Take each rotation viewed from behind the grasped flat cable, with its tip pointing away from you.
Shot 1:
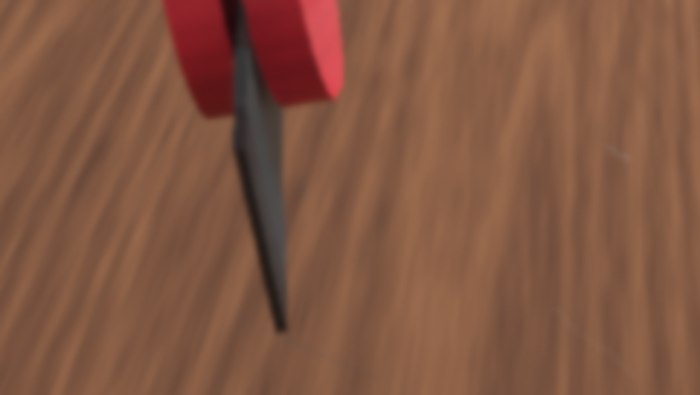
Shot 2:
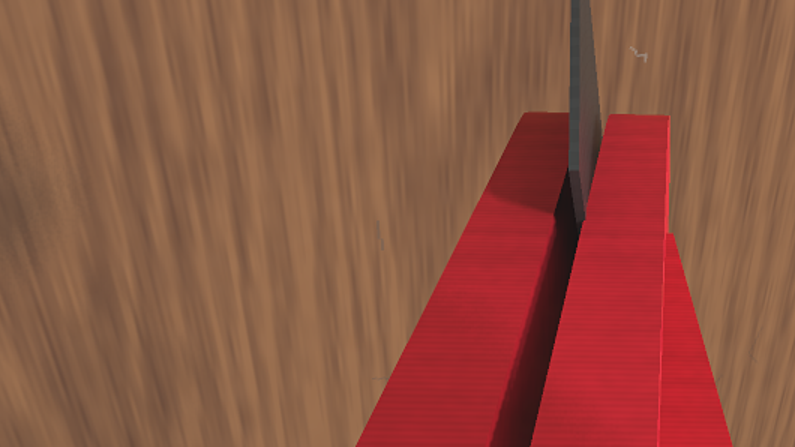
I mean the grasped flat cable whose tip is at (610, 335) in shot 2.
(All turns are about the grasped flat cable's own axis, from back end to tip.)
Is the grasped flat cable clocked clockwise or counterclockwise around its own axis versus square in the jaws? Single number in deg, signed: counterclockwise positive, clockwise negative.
+5

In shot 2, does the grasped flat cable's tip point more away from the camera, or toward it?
Away
